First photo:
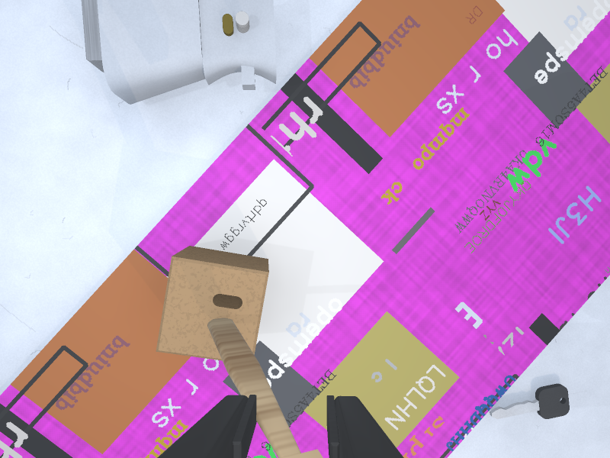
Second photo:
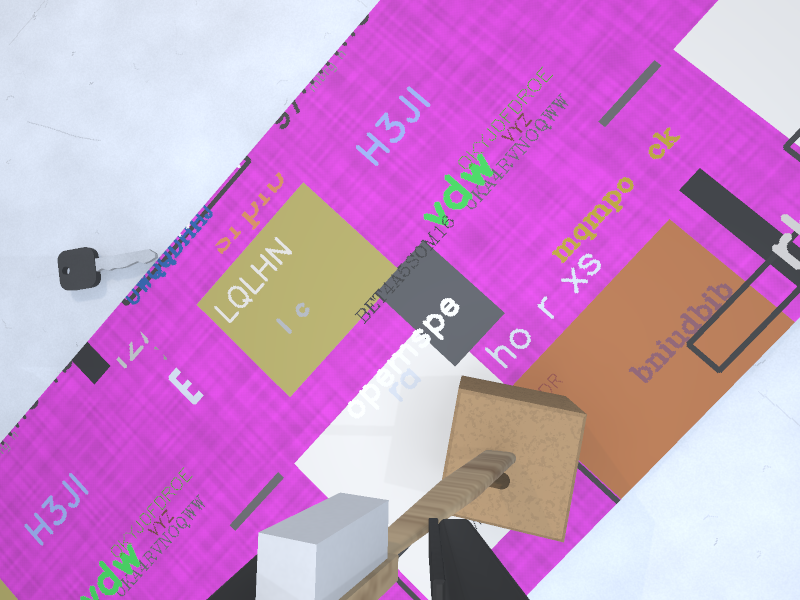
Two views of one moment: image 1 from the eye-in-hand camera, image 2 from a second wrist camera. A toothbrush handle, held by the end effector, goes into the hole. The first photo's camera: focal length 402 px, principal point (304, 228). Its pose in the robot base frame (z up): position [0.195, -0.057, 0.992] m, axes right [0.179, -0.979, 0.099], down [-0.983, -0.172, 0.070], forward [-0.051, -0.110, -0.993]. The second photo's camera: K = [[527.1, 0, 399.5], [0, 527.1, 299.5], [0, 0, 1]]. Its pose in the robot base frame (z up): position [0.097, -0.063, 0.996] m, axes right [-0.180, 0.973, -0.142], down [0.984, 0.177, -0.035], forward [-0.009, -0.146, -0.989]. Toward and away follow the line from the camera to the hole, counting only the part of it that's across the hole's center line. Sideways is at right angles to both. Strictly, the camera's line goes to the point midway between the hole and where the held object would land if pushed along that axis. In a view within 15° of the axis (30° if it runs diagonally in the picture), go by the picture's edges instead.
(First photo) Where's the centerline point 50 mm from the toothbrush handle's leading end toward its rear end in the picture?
(245, 371)
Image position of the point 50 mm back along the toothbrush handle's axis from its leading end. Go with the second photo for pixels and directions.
(454, 492)
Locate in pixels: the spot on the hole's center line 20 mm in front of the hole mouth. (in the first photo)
(222, 314)
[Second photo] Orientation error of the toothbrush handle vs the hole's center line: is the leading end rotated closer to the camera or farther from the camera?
Farther
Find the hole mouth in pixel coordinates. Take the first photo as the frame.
(227, 301)
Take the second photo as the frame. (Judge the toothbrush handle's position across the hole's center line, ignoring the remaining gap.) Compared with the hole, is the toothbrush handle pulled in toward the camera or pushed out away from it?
Pulled in
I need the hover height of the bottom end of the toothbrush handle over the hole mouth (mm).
1.0 mm
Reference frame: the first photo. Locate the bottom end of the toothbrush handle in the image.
(218, 320)
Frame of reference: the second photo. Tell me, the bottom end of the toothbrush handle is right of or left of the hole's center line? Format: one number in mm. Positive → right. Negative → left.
4.9
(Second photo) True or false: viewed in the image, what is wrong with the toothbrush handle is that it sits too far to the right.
True
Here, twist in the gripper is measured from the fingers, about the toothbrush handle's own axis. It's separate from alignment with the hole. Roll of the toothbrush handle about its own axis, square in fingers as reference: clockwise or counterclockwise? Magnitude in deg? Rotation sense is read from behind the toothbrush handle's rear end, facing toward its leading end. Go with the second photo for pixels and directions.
Clockwise, 1 degree
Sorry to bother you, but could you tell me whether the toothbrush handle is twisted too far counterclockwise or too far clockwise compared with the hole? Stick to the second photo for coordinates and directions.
Counterclockwise
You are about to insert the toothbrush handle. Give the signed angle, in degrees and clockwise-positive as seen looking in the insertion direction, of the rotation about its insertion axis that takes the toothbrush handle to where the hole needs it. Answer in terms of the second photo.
+10°
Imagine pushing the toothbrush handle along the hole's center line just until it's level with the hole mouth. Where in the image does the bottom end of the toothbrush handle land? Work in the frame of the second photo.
(501, 453)
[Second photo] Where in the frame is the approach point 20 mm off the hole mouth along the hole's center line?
(492, 498)
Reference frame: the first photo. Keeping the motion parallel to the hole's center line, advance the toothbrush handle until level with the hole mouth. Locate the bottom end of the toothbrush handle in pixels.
(219, 320)
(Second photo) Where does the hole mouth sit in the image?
(490, 478)
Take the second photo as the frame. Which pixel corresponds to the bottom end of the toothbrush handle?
(502, 454)
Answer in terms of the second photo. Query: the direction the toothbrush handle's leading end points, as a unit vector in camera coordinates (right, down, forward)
[0.41, 0.08, 0.91]
